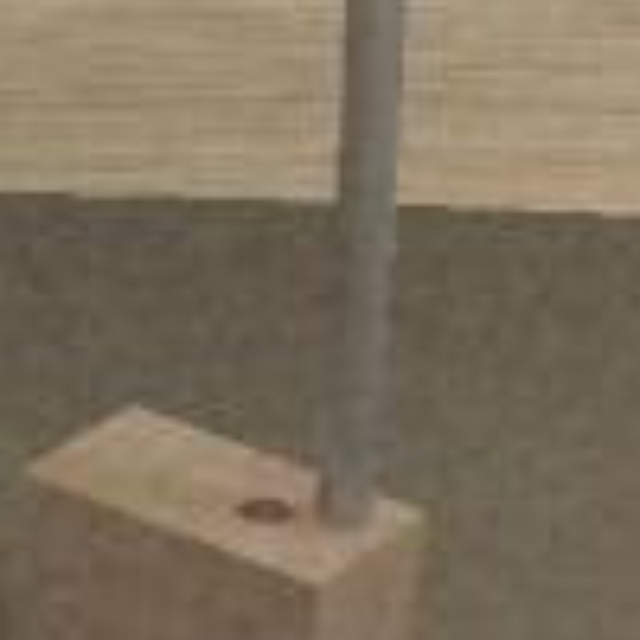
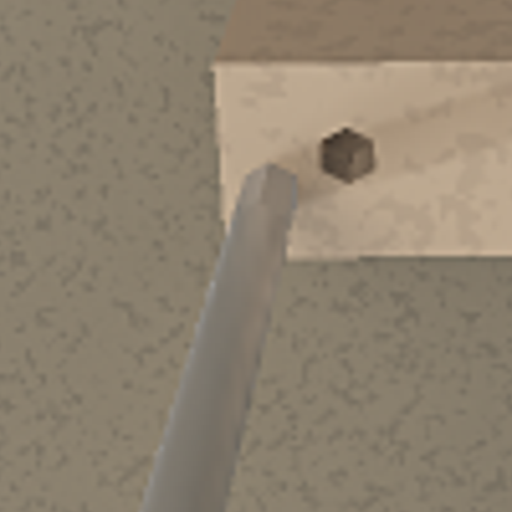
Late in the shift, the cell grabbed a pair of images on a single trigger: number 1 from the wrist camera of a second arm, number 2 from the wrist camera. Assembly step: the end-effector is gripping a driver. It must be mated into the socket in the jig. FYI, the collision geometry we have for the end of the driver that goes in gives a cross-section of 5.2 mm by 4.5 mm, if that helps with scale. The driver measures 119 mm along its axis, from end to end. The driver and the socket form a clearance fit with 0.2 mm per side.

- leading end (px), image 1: (344, 521)
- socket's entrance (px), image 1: (264, 510)
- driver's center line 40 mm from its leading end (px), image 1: (370, 117)
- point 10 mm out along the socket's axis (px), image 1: (274, 412)
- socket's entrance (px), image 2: (347, 156)
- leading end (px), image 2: (271, 187)
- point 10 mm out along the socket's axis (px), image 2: (338, 208)
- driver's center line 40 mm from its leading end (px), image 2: (208, 418)
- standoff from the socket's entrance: 0.3 mm
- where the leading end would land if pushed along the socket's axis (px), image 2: (272, 185)
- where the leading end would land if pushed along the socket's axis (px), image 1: (343, 524)

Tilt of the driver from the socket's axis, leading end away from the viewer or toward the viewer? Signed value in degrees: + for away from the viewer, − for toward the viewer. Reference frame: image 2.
4

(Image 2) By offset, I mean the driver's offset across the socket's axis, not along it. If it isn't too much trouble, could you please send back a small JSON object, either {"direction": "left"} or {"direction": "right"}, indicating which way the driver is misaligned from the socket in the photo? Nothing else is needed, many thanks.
{"direction": "left"}

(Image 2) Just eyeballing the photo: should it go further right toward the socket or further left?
It should go further right.

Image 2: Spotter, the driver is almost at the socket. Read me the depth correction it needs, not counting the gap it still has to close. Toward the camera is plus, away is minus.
+4.3 mm

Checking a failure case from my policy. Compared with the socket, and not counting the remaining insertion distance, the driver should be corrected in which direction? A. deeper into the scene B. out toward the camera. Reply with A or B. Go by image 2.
B

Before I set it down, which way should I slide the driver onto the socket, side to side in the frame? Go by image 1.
Left

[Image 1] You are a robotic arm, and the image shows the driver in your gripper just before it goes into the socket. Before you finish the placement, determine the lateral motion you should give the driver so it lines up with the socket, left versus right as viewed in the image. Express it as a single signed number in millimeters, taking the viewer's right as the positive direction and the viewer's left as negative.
-7.3 mm
